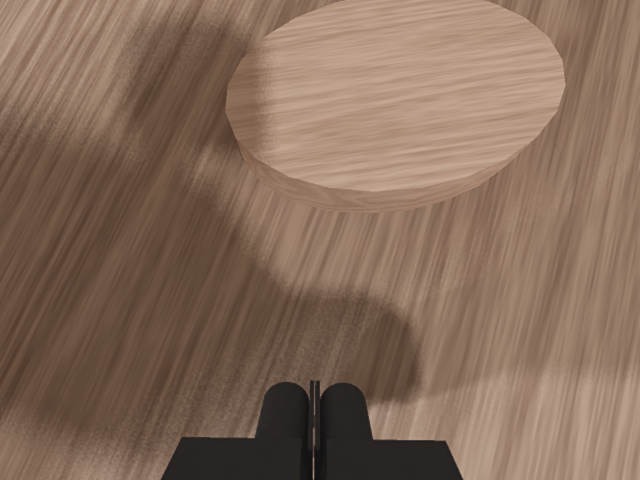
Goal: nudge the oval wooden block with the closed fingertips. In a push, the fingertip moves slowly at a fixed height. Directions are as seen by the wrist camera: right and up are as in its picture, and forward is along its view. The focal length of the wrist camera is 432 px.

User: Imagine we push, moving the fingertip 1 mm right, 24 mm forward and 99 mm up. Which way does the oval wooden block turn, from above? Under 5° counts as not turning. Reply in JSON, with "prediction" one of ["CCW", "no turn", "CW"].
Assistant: {"prediction": "CW"}
